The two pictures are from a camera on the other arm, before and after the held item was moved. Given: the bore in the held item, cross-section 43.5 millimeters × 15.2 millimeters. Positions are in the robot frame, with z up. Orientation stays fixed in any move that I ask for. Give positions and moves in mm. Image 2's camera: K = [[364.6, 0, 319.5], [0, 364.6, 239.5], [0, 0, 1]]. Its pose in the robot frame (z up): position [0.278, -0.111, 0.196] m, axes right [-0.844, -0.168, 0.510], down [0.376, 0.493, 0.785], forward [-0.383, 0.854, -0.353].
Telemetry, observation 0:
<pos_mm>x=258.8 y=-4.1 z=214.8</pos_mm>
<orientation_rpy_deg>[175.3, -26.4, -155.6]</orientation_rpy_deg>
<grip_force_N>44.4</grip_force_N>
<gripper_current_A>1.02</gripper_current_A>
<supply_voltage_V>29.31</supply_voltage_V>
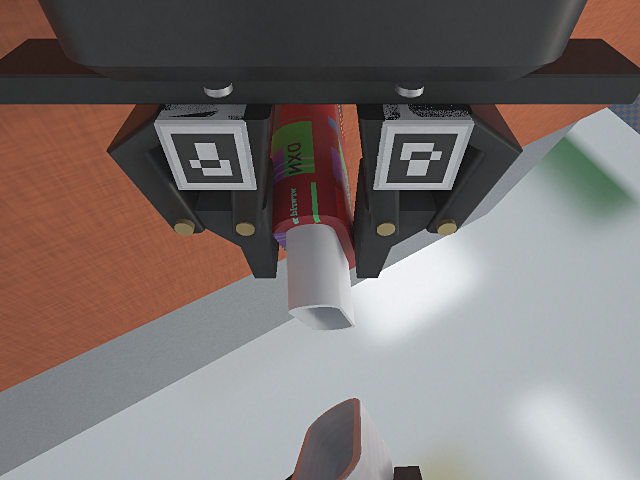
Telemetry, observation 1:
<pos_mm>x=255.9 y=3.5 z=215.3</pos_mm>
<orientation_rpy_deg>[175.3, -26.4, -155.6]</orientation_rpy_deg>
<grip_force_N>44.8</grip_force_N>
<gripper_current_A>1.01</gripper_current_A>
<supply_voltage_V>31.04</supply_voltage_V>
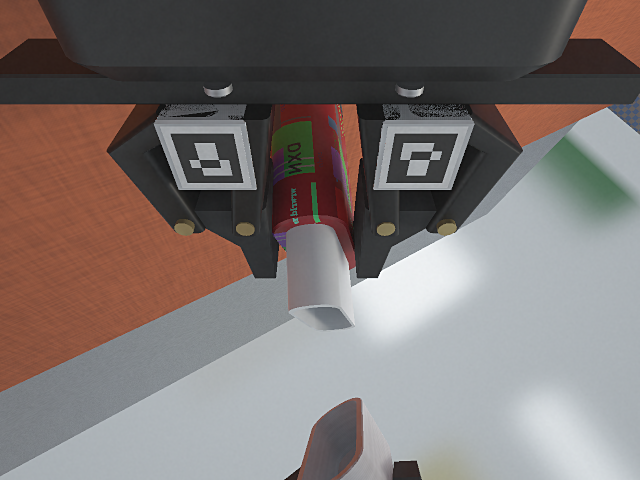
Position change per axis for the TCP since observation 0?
x=-2.9 y=7.6 z=0.5

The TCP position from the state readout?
x=255.9 y=3.5 z=215.3

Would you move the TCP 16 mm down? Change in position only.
x=0.0 y=0.0 z=-16.0

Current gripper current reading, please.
1.01 A
